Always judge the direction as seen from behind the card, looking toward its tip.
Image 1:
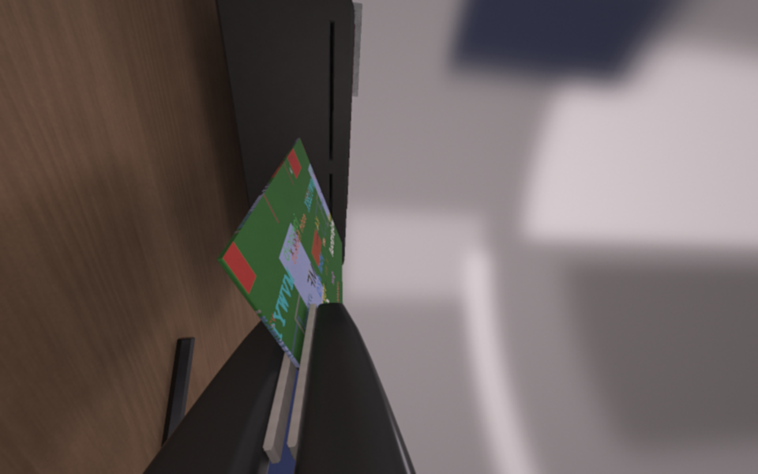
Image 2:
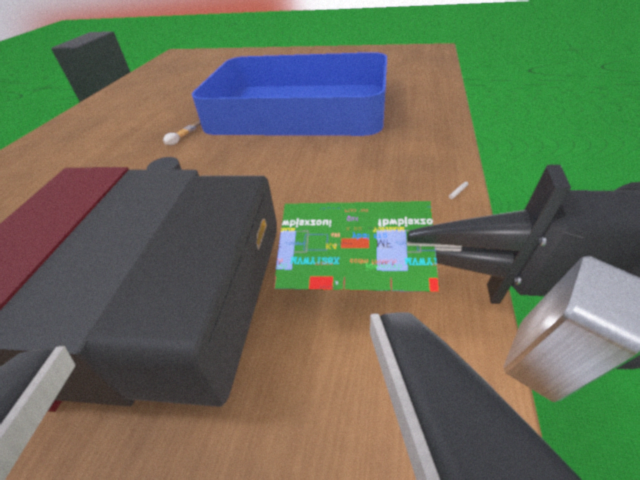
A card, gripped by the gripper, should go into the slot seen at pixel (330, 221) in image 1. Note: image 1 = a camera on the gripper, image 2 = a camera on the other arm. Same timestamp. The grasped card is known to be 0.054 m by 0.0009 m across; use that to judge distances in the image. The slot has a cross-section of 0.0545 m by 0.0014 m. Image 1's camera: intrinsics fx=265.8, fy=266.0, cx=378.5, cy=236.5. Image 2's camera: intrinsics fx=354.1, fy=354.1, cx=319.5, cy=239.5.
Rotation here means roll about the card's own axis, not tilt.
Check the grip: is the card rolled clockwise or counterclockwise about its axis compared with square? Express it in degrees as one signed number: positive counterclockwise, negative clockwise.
12

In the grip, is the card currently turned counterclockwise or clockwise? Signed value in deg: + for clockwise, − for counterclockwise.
-12
